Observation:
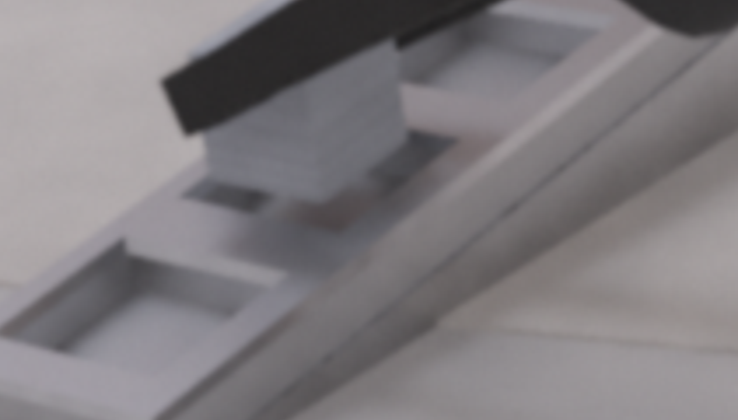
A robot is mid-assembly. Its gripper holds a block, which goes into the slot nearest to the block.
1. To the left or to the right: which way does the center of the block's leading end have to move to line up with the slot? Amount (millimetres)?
right, 1.5 mm
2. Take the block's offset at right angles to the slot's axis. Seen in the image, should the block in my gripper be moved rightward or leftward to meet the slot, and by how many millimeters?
Rightward, 1.5 mm
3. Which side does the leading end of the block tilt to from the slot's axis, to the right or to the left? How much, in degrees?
left, 0.3°
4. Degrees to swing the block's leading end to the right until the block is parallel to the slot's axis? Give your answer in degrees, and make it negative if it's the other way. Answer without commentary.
0.3
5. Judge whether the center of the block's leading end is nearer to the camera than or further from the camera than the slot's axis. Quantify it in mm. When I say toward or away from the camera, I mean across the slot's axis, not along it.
further, 1.2 mm
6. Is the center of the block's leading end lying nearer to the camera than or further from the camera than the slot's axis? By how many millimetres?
further, 1.2 mm
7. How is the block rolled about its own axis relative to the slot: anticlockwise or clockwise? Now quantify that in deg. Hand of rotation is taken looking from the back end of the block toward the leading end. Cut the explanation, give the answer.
0.0°
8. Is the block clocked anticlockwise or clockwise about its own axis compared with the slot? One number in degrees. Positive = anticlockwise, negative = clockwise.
0.0
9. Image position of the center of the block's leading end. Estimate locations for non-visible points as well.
(309, 160)
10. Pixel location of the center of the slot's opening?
(319, 167)
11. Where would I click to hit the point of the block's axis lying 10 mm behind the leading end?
(300, 109)
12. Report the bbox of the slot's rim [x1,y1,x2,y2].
[192, 113, 446, 225]
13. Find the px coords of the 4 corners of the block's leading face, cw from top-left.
(209, 180), (295, 118), (408, 140), (323, 204)
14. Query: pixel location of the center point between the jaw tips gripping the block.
(257, 77)
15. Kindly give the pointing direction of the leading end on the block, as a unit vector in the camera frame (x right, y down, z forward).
[0.16, 0.83, 0.53]
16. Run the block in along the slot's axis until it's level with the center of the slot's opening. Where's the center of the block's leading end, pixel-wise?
(310, 166)
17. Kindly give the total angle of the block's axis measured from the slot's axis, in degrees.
0.4°
